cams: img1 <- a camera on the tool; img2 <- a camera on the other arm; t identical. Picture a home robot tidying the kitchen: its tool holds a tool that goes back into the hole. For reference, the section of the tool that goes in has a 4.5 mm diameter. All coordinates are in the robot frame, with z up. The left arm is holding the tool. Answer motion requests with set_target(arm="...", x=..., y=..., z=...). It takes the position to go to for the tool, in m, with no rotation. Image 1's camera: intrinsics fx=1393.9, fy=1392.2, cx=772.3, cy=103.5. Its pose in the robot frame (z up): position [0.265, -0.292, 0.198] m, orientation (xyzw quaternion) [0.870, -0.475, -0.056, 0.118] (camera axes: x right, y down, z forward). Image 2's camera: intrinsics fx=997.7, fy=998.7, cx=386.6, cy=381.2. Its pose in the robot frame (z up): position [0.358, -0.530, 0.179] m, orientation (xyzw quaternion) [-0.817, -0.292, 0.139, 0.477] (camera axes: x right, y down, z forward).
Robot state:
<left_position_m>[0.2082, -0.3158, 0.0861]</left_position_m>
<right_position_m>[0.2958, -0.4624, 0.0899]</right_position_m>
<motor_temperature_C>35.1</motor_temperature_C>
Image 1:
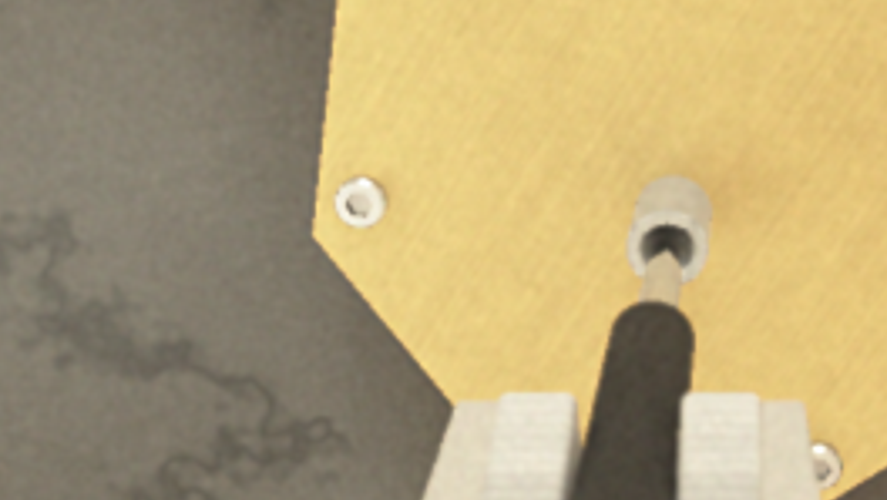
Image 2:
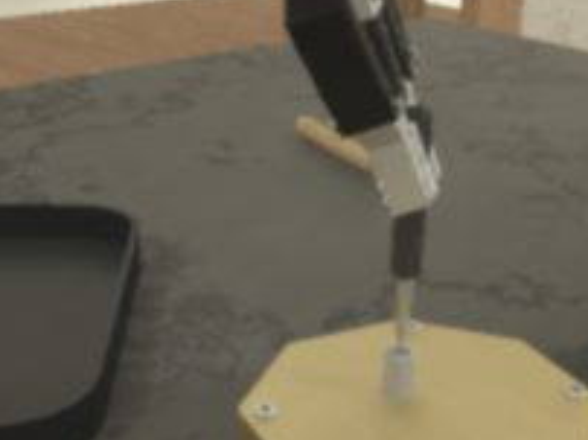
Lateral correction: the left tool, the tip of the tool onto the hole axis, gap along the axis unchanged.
set_target(arm="left", x=0.2082, y=-0.3158, z=0.0861)

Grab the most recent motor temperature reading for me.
35.1 C
